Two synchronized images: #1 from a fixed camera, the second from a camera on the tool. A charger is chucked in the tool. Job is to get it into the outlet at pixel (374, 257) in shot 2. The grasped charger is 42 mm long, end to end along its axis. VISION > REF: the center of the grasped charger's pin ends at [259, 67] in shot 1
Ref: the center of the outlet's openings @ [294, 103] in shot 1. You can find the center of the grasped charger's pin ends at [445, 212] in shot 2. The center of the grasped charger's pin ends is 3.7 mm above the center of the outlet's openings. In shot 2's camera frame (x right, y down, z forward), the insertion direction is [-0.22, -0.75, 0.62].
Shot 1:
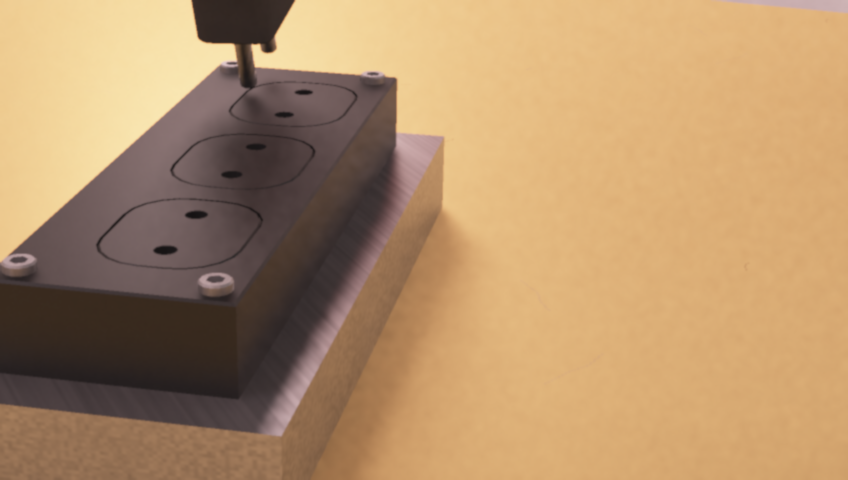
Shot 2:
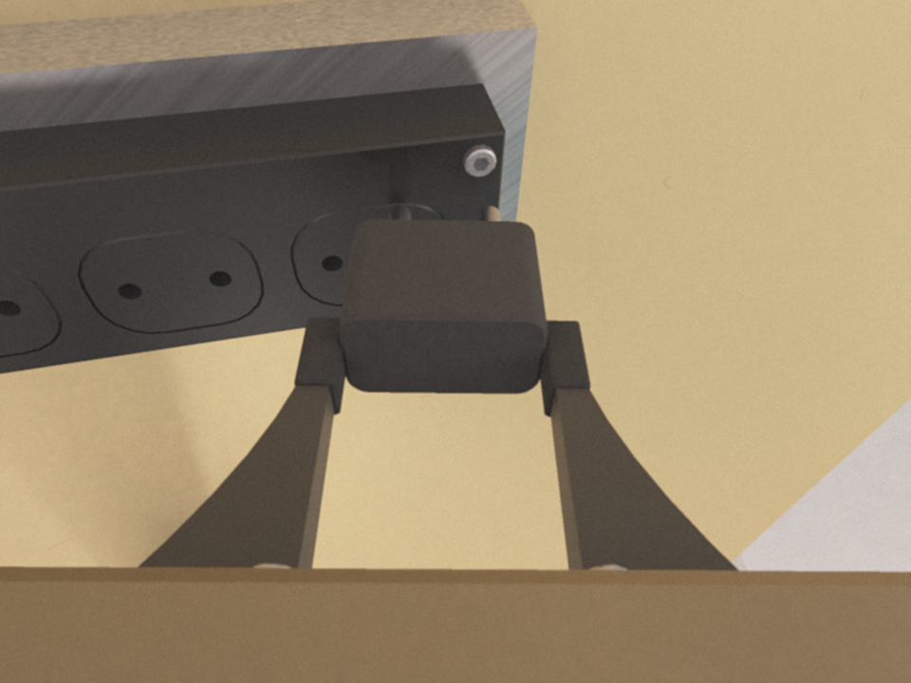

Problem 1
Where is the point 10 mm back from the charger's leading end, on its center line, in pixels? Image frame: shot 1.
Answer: [254, 33]
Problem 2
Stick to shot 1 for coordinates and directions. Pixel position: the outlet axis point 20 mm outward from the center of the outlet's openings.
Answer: [293, 25]
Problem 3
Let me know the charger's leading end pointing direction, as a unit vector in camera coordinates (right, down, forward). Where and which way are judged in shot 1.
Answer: [0.07, 0.82, 0.56]
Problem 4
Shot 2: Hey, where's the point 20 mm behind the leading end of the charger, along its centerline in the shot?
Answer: [444, 274]
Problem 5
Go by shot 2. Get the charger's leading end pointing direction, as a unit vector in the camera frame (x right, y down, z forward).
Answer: [0.00, -0.73, 0.68]
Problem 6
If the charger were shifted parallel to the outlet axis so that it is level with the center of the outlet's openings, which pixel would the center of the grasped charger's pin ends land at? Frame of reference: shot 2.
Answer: [441, 201]
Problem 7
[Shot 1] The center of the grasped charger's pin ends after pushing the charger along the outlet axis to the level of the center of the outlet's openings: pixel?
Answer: [259, 81]
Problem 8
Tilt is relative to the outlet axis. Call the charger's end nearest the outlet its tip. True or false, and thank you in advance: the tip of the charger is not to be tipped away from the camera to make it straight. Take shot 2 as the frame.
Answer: True
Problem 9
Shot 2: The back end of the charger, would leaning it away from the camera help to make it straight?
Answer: Yes
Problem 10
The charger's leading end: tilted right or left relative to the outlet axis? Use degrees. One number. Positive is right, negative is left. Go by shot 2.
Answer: 11.7
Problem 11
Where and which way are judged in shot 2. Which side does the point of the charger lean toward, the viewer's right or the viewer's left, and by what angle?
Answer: The viewer's right, 11.7°
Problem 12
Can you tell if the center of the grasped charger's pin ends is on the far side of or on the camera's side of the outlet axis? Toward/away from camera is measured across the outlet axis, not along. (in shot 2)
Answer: Camera's side
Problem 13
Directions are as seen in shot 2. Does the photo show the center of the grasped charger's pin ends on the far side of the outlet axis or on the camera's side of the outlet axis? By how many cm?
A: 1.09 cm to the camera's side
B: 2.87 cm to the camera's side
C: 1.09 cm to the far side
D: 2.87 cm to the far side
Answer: A
